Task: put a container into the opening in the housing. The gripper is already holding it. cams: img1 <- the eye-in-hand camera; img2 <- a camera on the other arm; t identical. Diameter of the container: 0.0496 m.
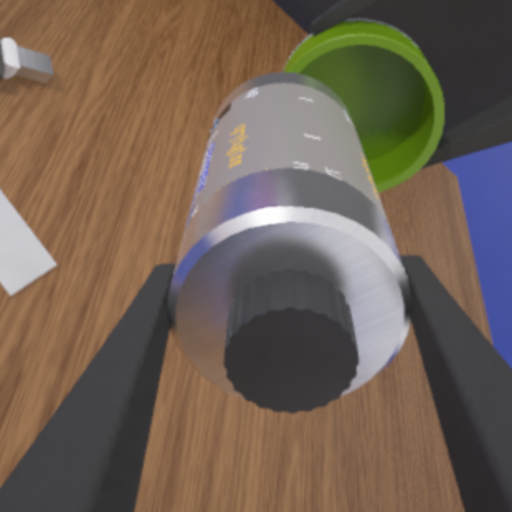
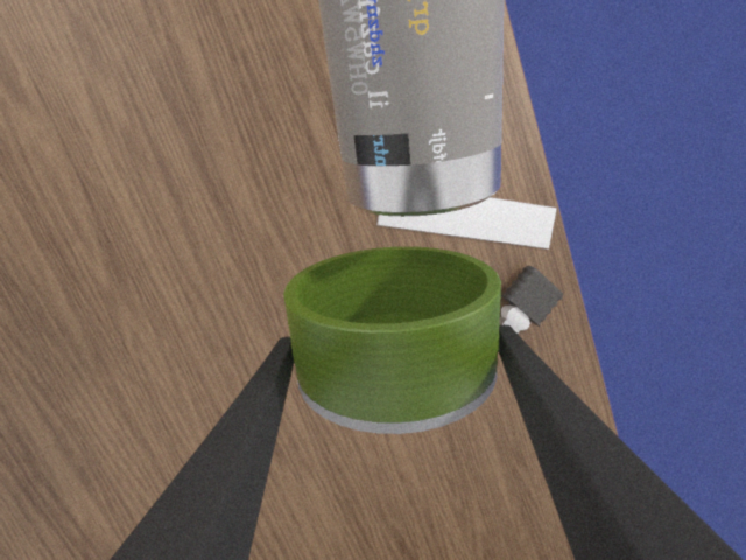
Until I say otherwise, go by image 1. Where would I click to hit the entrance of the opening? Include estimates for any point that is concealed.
(357,119)
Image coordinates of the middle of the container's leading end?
(282,140)
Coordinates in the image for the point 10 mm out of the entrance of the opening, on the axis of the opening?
(358,129)
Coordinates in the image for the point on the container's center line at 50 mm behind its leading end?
(285,207)
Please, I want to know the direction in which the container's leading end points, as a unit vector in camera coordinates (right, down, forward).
[0.01, -0.43, 0.90]
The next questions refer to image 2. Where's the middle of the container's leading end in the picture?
(422,193)
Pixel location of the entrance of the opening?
(390,279)
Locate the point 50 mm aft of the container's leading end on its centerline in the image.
(411,17)
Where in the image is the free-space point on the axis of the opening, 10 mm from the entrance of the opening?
(388,247)
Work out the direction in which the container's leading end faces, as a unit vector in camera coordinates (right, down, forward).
[0.11, 0.89, 0.44]
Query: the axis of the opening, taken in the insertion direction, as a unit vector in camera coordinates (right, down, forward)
[0.07, 0.92, 0.38]
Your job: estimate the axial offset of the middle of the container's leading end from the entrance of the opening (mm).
20.0 mm
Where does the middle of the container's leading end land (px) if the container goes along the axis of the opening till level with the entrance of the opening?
(424,251)
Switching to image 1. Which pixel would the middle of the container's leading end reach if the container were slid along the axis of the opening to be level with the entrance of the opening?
(286,121)
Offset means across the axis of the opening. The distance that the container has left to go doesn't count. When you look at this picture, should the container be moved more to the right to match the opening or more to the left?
right
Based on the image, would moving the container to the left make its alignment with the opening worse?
Yes
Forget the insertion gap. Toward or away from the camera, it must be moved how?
Toward the camera
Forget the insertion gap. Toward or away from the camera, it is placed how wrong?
Too far away from the camera
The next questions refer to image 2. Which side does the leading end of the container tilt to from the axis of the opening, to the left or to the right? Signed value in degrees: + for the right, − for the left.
2.2
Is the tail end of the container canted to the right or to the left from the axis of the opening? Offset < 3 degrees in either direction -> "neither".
neither
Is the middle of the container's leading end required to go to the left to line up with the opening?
Yes
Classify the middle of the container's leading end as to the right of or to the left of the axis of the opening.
Right
